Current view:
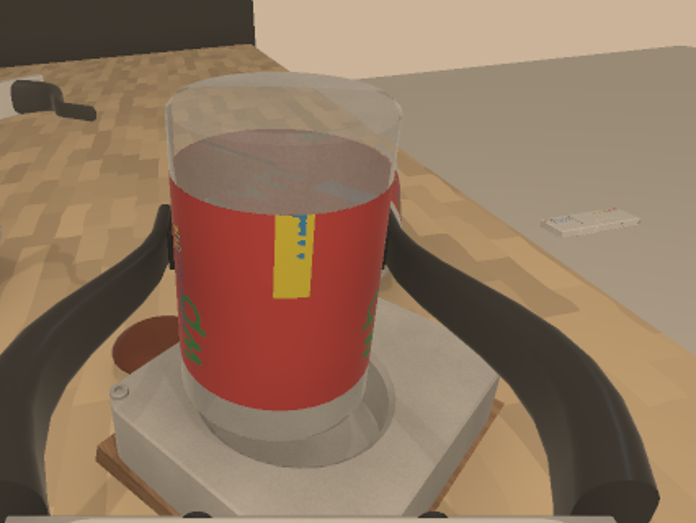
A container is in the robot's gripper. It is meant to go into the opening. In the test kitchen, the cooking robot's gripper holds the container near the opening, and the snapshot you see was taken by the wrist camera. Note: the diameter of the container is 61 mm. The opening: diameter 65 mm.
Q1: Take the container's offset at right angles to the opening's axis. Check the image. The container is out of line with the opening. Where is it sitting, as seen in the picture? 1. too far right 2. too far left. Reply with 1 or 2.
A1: 2
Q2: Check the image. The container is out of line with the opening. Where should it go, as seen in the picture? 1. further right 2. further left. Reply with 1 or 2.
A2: 1
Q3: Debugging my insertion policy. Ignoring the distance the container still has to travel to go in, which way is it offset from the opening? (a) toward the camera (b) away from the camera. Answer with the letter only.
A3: a
